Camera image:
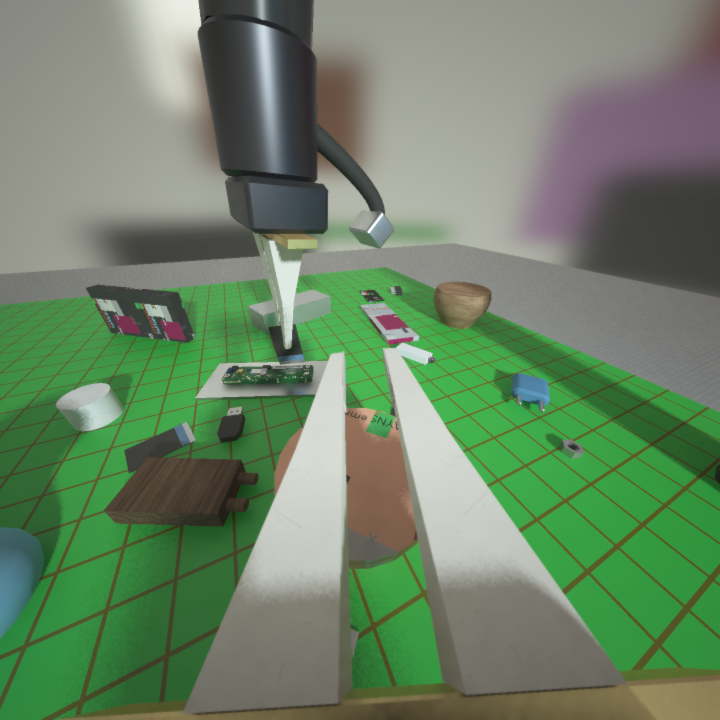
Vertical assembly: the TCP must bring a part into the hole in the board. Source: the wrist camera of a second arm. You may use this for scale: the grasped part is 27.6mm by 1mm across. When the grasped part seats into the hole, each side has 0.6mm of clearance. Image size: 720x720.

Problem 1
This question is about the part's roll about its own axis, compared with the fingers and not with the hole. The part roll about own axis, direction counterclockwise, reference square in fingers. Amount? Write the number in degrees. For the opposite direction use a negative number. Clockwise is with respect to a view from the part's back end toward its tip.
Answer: -28

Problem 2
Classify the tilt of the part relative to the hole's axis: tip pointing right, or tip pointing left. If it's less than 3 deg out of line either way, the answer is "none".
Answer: right

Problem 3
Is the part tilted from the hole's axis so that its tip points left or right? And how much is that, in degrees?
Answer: 6 deg right

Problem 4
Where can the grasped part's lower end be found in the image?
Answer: (292, 363)

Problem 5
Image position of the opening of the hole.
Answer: (287, 366)

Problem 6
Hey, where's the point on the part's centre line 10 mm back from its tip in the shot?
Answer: (290, 355)

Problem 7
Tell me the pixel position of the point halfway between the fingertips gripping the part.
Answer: (286, 345)

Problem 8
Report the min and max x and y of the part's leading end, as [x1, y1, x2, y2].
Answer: [280, 361, 304, 364]

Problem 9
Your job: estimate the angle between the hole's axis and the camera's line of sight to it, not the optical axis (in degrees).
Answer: 57

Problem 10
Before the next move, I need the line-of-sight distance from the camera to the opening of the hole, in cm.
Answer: 29.0 cm

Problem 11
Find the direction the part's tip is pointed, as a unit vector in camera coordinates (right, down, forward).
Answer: [0.11, 0.84, 0.53]

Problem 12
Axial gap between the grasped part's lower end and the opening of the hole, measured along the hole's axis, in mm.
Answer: 4.3 mm

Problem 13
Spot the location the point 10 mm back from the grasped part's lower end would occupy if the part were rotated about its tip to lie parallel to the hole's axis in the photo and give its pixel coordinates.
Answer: (291, 355)

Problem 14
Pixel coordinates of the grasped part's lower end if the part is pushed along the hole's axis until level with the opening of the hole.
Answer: (293, 366)
